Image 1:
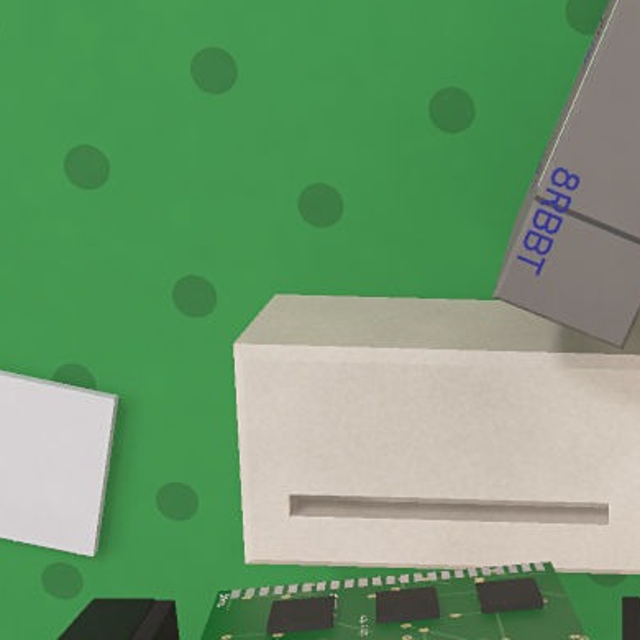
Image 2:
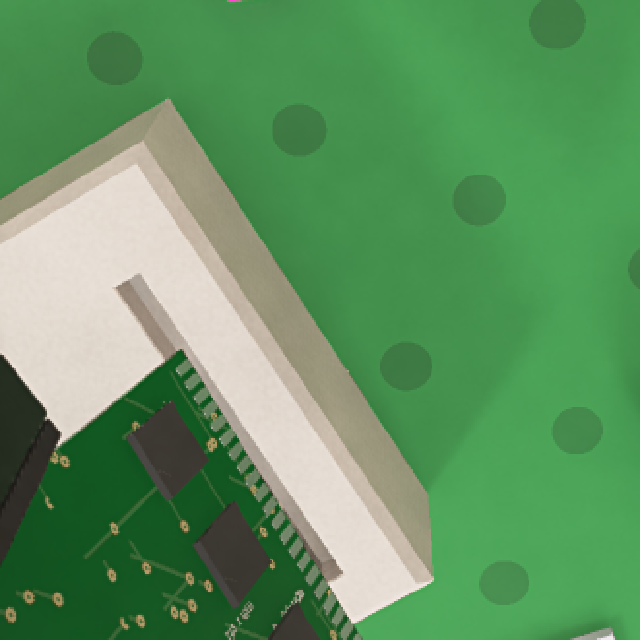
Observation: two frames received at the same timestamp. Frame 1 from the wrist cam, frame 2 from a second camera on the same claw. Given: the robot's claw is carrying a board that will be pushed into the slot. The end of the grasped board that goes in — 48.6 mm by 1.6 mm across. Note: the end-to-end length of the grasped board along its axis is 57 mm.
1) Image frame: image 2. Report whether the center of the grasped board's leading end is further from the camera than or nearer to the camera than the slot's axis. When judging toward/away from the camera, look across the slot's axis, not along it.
further
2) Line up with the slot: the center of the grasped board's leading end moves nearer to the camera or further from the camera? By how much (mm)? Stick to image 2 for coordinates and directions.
nearer, 2.8 mm
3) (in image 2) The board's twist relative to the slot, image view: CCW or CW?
CCW
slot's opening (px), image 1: (449, 510)
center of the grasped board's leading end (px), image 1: (388, 580)
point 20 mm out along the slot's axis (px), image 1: (431, 577)
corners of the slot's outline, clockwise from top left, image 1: (289, 495), (609, 504), (608, 525), (290, 516)
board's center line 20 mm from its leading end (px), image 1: (390, 628)
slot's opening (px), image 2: (232, 434)
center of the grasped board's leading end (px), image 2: (280, 516)
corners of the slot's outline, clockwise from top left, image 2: (115, 287), (139, 273), (343, 574), (320, 586)
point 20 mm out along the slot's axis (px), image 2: (217, 508)
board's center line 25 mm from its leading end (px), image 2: (201, 617)
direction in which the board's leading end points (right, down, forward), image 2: [0.30, -0.21, 0.93]
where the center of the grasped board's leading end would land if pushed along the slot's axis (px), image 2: (287, 462)
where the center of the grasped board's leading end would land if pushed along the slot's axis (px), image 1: (404, 532)
